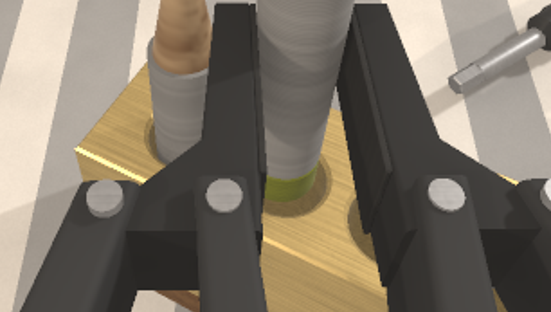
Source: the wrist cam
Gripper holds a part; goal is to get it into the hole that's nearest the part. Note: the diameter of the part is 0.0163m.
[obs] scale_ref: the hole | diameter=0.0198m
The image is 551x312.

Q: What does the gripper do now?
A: Shift the part 1.4 mm to the right. Then guide it straight in.
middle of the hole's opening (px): x=285, y=175
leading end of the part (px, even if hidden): x=279, y=172
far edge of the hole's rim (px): x=290, y=140
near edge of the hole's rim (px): x=279, y=213
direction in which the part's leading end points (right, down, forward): [-0.02, 0.71, 0.70]
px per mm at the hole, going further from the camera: 3.7
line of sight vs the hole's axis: 33°
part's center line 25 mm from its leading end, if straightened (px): x=289, y=104
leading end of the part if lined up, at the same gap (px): x=285, y=171
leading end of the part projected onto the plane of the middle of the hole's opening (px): x=279, y=176
